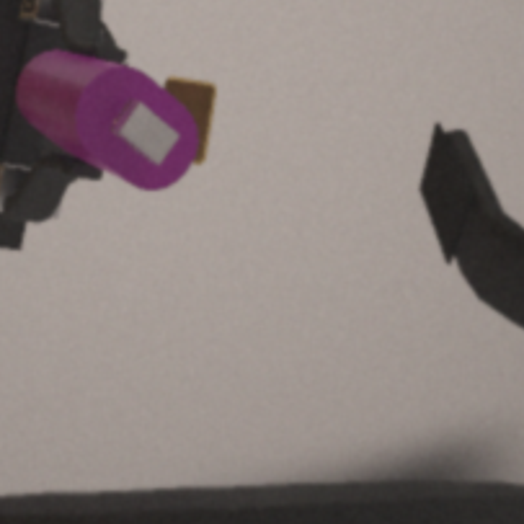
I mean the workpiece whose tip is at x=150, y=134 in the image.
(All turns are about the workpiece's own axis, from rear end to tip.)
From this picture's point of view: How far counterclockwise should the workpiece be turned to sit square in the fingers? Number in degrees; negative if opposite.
26

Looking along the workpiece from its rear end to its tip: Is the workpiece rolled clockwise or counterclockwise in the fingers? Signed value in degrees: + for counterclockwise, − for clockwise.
26
